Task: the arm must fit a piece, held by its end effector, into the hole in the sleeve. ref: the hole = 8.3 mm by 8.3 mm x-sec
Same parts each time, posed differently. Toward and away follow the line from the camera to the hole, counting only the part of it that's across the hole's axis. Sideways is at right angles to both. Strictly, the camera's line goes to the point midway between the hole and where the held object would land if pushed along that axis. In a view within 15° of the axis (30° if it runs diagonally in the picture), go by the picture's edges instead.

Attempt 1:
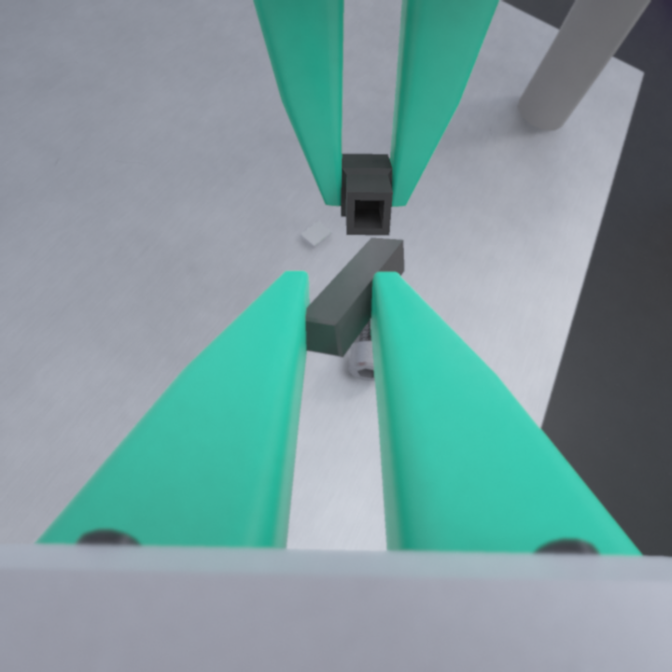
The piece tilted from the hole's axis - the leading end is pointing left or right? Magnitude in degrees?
24.3° right
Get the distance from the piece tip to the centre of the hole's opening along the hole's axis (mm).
25.9

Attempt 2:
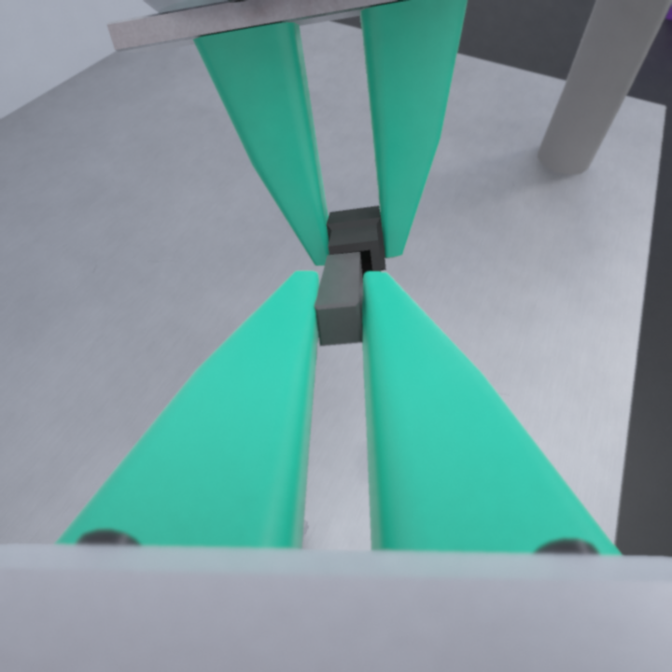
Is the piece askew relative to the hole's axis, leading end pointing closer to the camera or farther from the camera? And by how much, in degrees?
2.2° farther
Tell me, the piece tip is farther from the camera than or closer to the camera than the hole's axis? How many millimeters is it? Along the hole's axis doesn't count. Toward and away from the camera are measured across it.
0.6 mm closer
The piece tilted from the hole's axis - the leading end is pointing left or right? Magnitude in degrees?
0.2° right
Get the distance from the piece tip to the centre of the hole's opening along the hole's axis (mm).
3.7

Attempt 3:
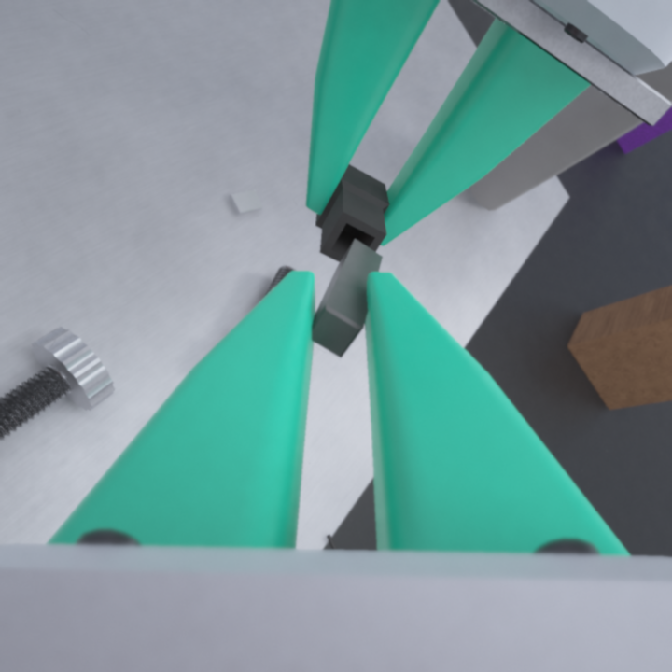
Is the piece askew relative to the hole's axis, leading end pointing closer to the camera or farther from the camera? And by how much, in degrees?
6.7° farther
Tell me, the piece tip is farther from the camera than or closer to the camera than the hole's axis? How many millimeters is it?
1.3 mm farther
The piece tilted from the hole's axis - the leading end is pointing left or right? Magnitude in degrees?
9.0° right
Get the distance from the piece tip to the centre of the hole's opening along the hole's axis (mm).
6.5

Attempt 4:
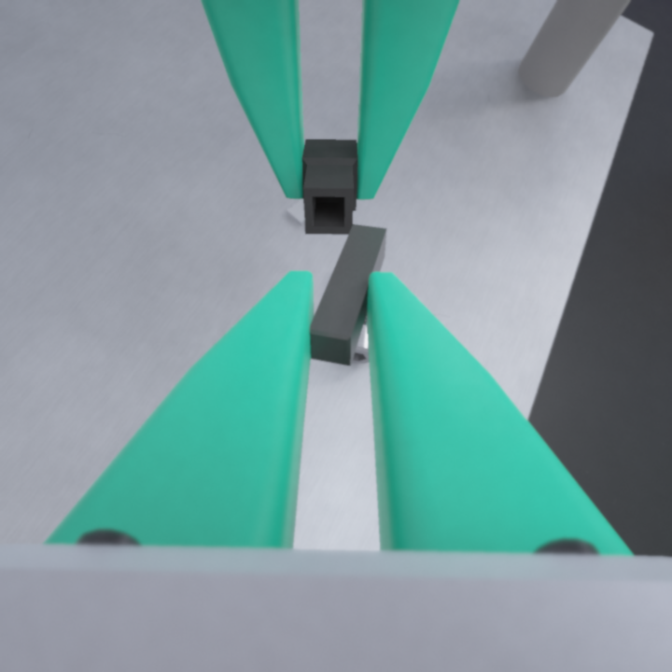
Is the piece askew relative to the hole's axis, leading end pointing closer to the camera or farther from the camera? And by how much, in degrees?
6.3° closer
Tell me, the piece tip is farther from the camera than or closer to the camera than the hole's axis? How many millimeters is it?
1.3 mm farther
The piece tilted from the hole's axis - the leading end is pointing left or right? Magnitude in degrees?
14.1° right
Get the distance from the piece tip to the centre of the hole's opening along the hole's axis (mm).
13.5

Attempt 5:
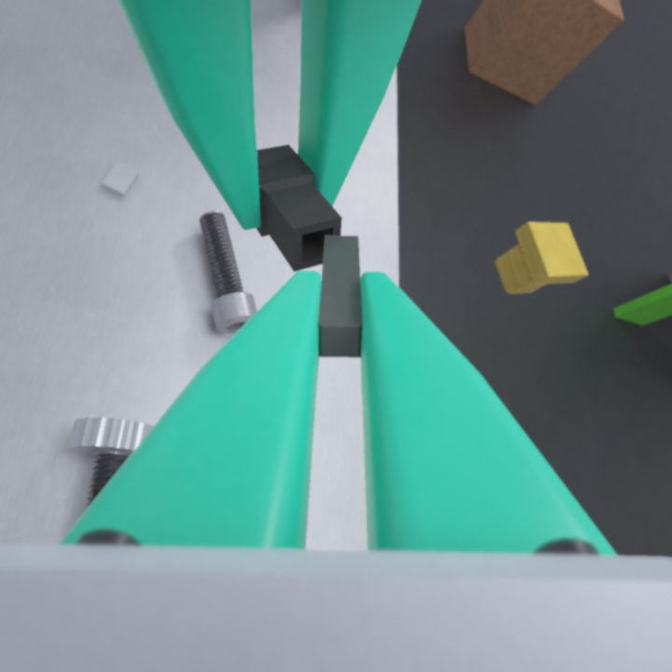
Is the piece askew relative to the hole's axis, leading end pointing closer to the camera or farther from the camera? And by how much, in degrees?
24.7° farther
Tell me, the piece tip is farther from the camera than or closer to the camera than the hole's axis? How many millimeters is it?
3.1 mm farther
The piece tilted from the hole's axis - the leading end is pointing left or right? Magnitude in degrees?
17.1° right
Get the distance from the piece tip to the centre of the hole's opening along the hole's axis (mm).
3.2

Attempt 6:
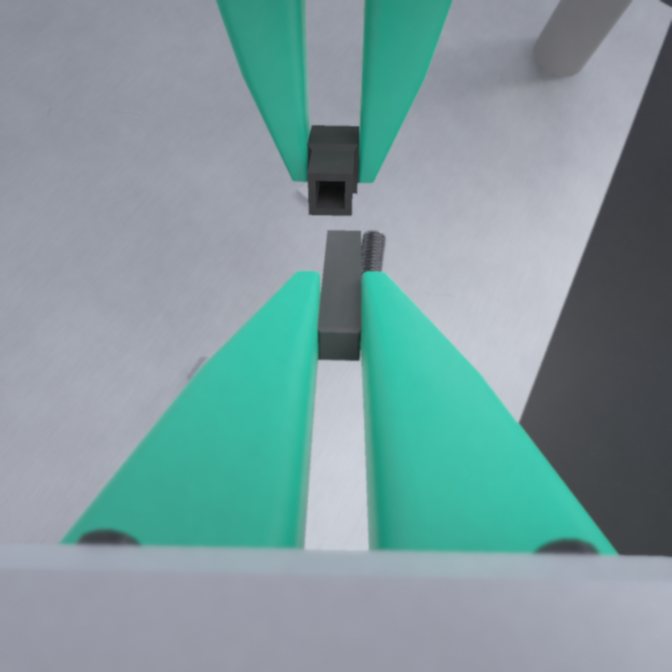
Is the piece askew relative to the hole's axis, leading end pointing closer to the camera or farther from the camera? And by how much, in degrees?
0.0°
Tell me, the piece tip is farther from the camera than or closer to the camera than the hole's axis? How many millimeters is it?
0.1 mm farther
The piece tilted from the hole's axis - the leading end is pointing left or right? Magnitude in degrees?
0.0°
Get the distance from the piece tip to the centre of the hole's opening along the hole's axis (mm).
26.2

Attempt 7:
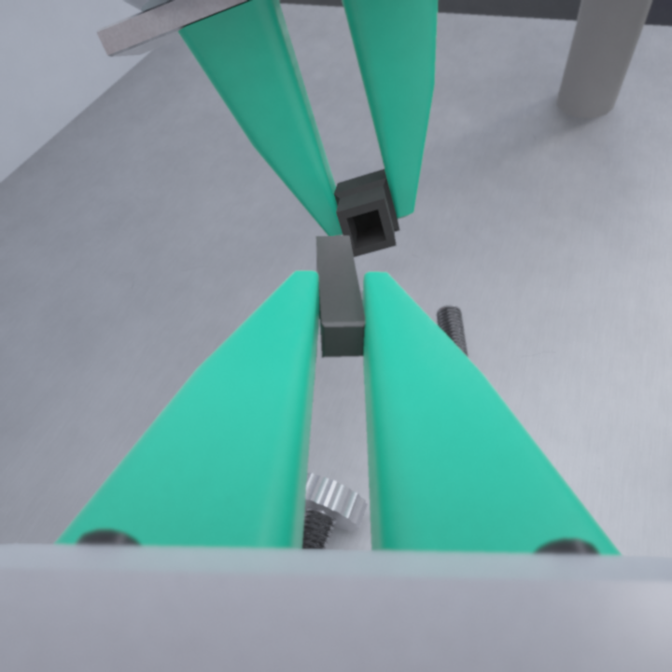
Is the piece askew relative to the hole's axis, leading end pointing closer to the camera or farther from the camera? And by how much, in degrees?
7.9° closer
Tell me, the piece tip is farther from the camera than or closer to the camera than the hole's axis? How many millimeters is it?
3.7 mm farther
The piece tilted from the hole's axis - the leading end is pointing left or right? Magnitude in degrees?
8.2° left
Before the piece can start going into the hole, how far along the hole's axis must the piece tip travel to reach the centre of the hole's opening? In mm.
Can't tell exactly when looking along the axis: probably 7 to 20 mm. A look from the side would help.

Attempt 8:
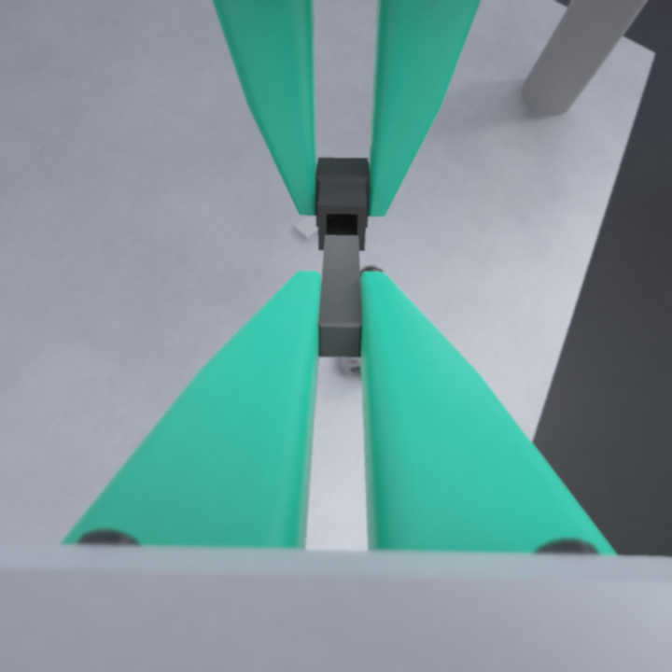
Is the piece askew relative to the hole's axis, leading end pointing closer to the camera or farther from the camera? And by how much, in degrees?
0.0°
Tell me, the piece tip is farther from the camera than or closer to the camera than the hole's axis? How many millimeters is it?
0.0 mm
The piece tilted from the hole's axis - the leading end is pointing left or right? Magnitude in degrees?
0.0°
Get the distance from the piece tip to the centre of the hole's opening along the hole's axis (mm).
12.1
